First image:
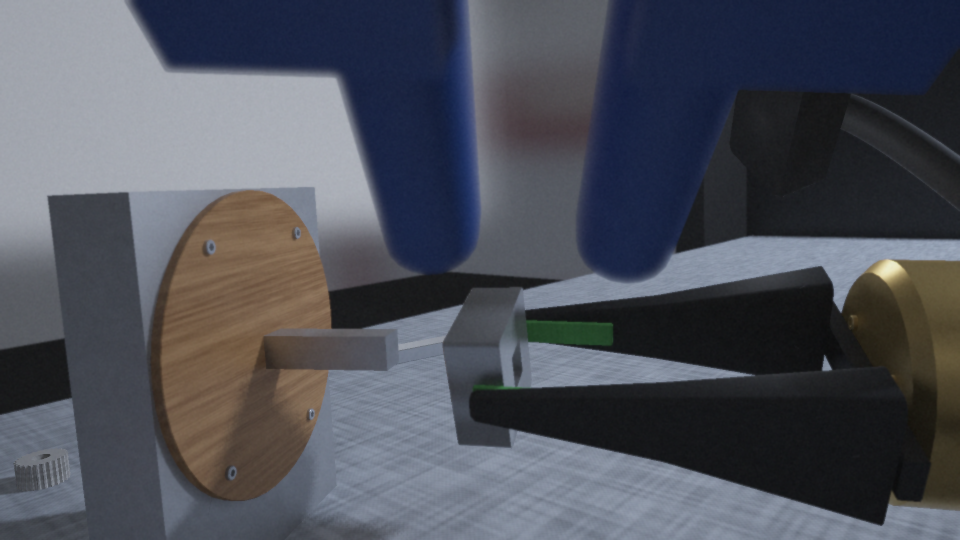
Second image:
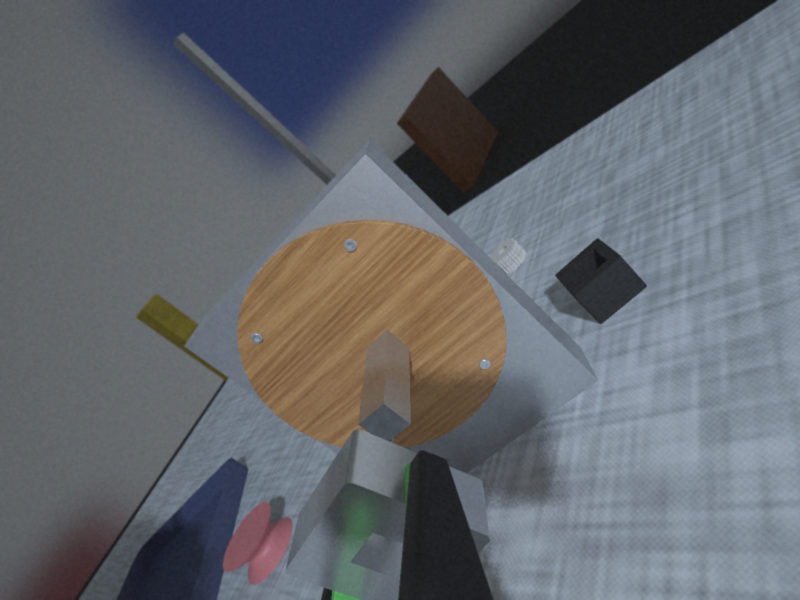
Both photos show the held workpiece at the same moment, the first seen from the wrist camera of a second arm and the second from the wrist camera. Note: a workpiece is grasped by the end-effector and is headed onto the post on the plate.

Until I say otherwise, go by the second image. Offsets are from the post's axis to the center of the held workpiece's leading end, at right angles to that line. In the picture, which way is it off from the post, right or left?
right

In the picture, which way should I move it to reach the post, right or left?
left

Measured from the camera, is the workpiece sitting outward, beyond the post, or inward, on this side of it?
Outward

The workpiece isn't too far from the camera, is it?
Yes, it is.

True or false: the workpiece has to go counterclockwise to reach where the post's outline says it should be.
False.

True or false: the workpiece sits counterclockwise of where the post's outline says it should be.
True.

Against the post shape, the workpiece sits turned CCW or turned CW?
CCW

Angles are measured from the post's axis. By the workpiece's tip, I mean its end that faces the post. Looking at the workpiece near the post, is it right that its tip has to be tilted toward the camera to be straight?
No

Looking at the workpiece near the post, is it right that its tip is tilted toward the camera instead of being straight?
Yes

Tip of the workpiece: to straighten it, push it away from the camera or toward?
Away
